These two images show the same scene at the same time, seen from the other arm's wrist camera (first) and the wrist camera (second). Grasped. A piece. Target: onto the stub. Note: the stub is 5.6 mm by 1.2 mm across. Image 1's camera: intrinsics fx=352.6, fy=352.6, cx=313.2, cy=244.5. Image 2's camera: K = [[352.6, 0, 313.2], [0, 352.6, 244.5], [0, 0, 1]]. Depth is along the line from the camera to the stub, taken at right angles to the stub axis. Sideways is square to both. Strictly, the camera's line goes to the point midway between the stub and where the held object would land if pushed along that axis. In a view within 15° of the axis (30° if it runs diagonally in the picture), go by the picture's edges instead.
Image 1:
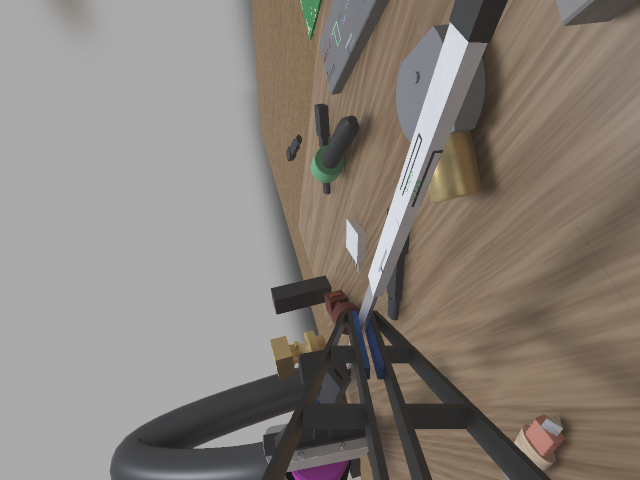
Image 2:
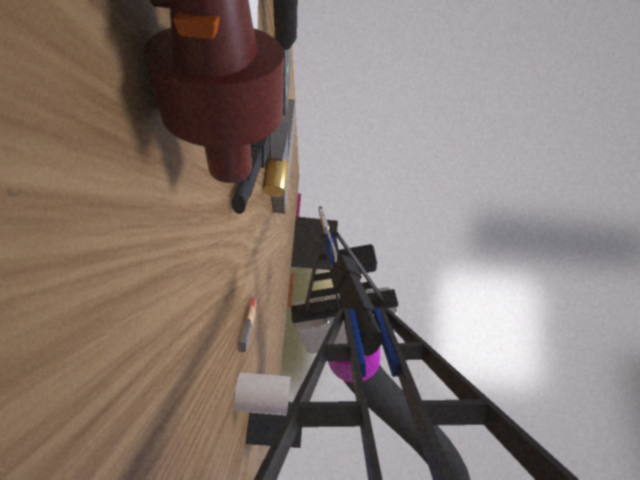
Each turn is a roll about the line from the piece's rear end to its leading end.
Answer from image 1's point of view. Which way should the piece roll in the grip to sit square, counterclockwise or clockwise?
clockwise
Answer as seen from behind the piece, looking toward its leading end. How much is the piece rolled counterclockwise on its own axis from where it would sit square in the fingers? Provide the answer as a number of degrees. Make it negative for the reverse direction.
-29.2
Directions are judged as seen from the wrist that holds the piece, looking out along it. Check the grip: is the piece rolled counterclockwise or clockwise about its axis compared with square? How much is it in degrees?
clockwise, 29.2°
